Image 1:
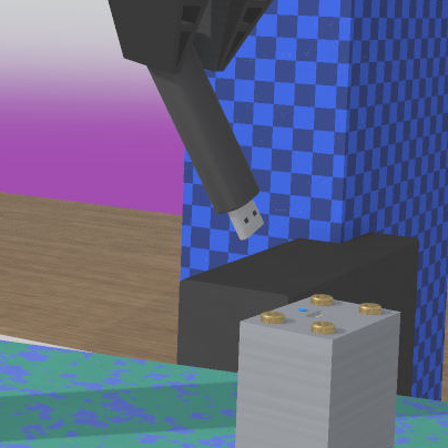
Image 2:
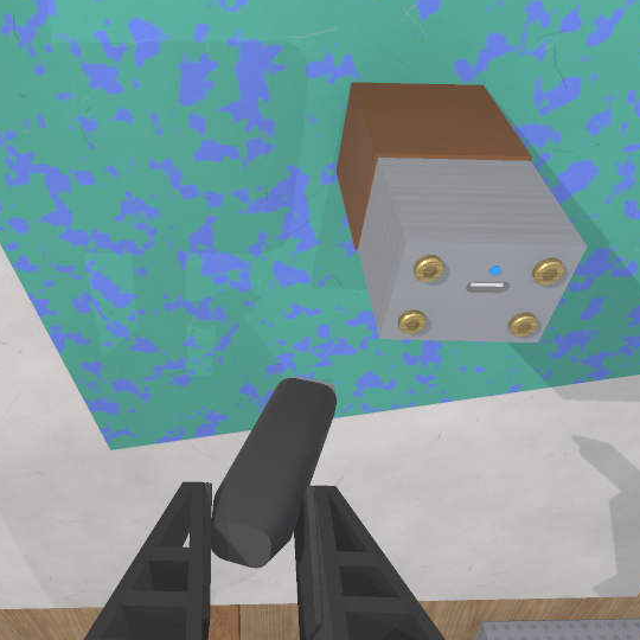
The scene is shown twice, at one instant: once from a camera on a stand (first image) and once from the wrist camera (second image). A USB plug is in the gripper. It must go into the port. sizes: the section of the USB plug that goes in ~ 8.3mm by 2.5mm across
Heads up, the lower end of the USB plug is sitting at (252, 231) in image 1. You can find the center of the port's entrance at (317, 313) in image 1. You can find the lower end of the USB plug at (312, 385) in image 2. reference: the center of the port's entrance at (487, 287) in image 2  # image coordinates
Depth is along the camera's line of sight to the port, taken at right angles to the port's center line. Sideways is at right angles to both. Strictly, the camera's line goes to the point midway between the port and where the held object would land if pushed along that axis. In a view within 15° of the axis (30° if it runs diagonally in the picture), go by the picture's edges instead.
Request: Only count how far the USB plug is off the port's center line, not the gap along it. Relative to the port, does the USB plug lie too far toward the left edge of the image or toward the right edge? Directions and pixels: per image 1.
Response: It lies too far toward the left edge.
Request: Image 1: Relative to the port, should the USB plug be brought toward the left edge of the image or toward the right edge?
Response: It should be brought toward the right edge.
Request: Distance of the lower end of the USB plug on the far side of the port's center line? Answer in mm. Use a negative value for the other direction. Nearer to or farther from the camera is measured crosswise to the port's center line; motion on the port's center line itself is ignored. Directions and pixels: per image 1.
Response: -34.1
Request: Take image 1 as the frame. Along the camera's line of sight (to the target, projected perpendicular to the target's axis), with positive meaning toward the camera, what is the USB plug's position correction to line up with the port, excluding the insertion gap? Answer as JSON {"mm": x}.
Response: {"mm": -34.1}
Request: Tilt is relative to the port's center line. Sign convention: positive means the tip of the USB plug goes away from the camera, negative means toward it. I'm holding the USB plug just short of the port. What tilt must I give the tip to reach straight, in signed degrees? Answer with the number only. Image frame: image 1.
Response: -6
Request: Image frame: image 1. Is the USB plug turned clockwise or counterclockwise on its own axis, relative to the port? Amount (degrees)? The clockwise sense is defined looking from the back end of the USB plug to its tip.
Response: 0 degrees
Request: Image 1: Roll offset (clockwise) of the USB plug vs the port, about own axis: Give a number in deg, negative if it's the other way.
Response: 0
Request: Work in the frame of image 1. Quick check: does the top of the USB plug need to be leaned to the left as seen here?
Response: No.
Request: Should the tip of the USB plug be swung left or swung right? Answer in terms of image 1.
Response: It should be swung left.
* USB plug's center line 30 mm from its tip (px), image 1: (193, 105)
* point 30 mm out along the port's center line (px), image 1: (322, 190)
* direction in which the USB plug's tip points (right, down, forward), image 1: [0.42, 0.90, 0.15]
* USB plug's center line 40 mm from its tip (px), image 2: (258, 504)
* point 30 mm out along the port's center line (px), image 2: (535, 393)
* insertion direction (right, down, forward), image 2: [0.02, -0.73, 0.68]
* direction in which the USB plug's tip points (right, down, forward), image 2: [0.32, -0.41, 0.85]
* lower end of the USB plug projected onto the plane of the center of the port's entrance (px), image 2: (300, 298)
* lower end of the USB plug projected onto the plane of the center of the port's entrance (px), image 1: (247, 348)
